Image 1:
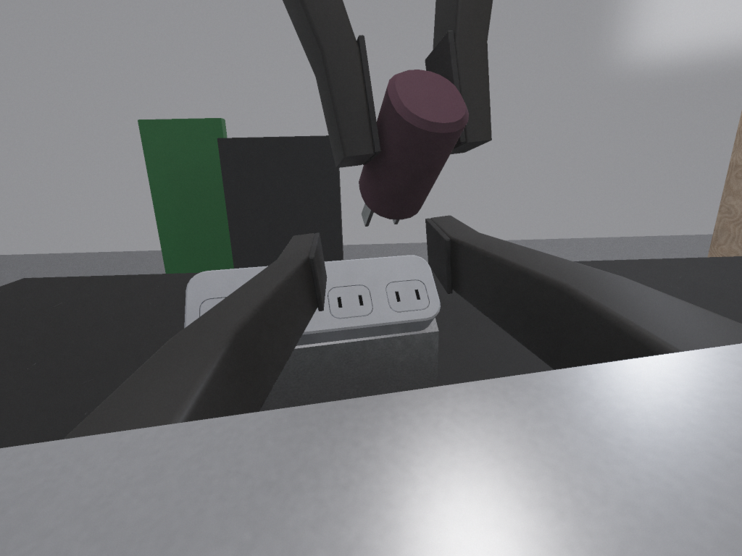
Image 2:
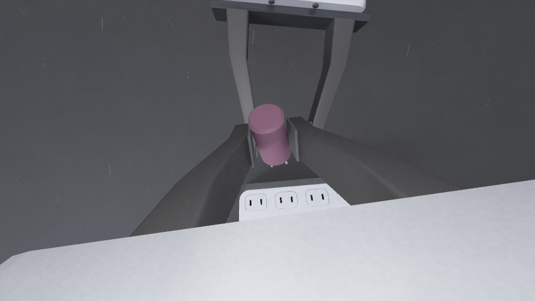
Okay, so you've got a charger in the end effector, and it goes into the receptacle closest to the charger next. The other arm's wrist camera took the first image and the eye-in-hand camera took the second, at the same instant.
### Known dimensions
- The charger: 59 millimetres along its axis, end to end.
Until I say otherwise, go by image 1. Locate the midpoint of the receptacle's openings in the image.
(350, 301)
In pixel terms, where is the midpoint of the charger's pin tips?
(379, 219)
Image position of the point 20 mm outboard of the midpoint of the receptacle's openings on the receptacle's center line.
(353, 286)
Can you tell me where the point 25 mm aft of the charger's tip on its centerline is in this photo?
(396, 177)
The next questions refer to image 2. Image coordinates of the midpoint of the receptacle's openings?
(286, 199)
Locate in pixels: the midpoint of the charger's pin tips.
(278, 162)
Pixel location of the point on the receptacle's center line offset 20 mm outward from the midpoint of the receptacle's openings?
(285, 192)
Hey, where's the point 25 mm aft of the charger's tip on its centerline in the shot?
(273, 146)
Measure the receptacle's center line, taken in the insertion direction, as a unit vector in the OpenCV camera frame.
[0.10, 0.56, 0.82]
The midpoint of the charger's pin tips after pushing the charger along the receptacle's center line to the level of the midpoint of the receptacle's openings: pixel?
(282, 199)
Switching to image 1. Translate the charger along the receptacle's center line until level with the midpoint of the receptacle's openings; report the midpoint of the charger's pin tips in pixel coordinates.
(357, 302)
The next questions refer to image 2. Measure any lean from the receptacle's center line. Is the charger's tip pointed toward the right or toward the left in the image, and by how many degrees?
Toward the right, 5°
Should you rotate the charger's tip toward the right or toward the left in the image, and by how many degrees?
Toward the left, 5°
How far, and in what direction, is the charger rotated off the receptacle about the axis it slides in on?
4 degrees counterclockwise
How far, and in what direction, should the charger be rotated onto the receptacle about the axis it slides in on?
4 degrees clockwise
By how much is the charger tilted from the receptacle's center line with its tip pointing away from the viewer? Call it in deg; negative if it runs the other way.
0
